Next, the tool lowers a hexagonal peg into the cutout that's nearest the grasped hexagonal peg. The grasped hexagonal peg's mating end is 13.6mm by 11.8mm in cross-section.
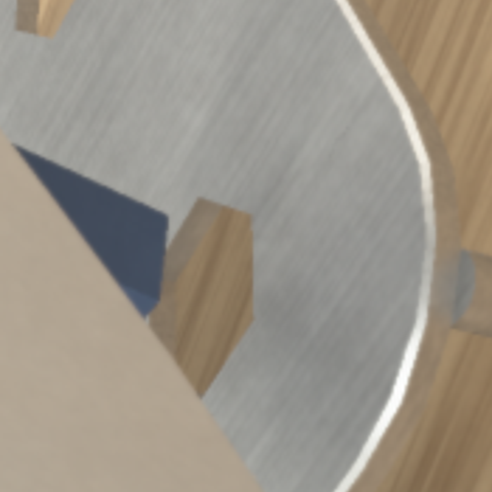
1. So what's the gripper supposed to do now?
Swing the hexagonal peg's rear end 10 degrees toward the bottom of the picture and 3 degrees further from the camera, pivoting on its tip. Shift the hexagonal peg 1.8 mm nearer to the camera. Then guide it straight in.
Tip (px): (117, 284)
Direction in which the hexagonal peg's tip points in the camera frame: [0.87, 0.37, 0.34]
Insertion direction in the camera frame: [0.93, 0.21, 0.28]
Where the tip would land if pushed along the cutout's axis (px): (185, 300)
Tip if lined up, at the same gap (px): (130, 281)
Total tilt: 10 degrees
